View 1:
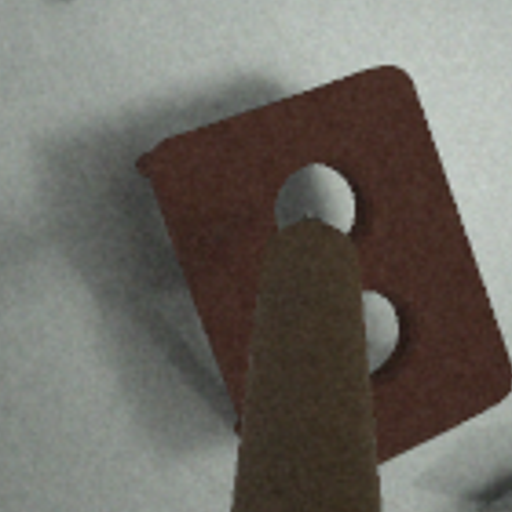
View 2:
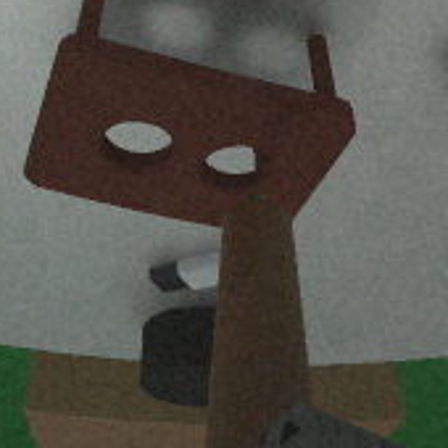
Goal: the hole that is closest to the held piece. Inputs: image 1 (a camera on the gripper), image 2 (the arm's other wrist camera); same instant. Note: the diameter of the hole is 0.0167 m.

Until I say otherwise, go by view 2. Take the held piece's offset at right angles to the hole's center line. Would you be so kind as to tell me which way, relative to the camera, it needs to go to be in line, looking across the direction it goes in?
Away from the camera
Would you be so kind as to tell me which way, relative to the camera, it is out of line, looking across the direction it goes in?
Toward the camera
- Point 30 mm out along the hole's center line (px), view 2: (243, 279)
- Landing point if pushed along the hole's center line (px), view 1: (289, 213)
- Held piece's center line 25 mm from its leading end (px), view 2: (257, 246)
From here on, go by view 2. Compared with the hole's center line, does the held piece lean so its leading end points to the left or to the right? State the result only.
Right
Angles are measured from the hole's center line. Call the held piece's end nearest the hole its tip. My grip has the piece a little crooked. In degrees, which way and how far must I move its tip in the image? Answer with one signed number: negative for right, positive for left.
2°
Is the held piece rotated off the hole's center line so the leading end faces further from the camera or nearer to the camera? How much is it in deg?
29 degrees further
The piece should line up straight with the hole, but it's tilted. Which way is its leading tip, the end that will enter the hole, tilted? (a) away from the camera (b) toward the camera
a
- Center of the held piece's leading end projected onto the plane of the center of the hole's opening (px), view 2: (254, 158)
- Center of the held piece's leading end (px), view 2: (256, 193)
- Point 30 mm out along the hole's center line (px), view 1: (399, 219)
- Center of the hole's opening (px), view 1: (323, 211)
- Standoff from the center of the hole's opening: 10 mm
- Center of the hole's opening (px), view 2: (238, 171)
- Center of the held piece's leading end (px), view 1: (310, 216)
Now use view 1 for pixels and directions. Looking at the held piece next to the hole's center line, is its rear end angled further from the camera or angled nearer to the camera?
Nearer
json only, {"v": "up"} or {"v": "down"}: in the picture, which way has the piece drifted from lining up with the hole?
{"v": "down"}
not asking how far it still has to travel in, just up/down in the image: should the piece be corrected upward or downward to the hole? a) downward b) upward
b
